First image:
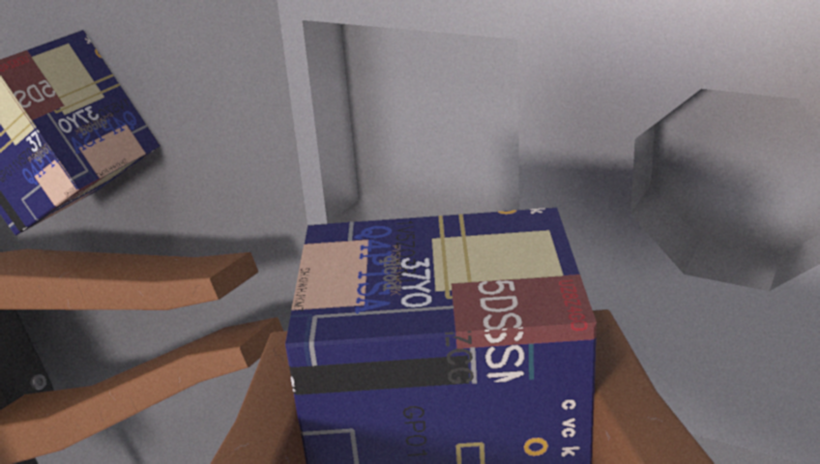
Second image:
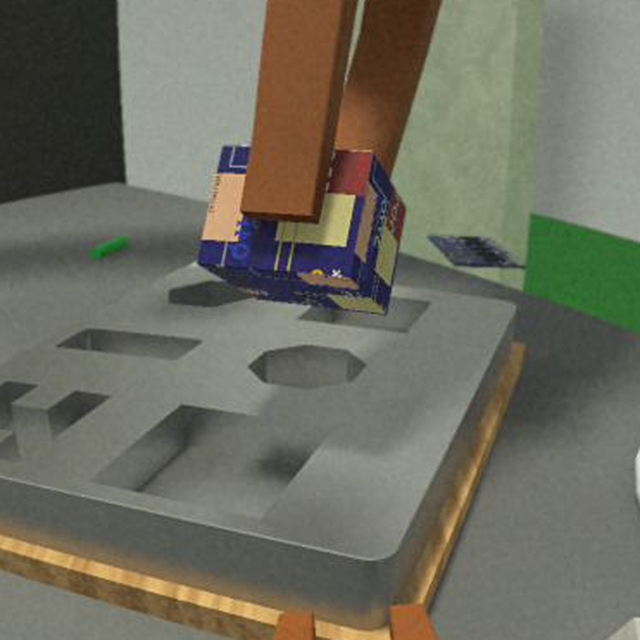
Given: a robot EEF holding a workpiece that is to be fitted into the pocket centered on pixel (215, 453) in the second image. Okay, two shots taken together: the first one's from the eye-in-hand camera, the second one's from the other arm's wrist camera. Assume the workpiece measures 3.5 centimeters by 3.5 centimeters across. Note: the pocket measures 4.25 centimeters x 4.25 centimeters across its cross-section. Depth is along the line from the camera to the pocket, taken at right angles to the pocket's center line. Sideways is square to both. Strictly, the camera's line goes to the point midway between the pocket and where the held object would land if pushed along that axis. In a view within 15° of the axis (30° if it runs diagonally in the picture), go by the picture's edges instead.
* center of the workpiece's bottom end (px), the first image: (439, 318)
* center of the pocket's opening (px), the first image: (411, 143)
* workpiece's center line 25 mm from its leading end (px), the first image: (447, 431)
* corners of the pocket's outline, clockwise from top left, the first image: (302, 20), (517, 39), (519, 265), (327, 224)
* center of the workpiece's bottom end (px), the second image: (297, 290)
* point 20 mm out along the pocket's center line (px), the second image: (209, 373)
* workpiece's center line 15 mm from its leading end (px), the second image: (309, 229)
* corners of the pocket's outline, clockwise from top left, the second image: (88, 481), (181, 404), (333, 428), (260, 519)
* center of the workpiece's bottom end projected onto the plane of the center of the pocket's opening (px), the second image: (298, 420)
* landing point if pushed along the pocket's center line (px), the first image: (525, 220)
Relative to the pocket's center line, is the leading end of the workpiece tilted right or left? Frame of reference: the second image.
left
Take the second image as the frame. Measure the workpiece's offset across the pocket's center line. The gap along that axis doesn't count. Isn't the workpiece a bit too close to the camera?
No
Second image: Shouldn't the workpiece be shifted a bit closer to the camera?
Yes
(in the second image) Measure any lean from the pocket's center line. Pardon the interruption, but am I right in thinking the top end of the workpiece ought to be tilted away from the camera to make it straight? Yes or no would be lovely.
No
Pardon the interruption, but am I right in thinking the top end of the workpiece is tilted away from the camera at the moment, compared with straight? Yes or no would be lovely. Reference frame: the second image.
Yes
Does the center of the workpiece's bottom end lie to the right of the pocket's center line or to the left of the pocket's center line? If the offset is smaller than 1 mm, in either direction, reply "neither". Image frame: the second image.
right
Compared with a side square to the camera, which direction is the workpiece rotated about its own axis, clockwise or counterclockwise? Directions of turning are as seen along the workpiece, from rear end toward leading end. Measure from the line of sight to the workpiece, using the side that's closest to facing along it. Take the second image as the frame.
clockwise
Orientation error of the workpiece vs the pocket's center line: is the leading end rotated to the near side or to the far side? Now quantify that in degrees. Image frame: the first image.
far side, 21°
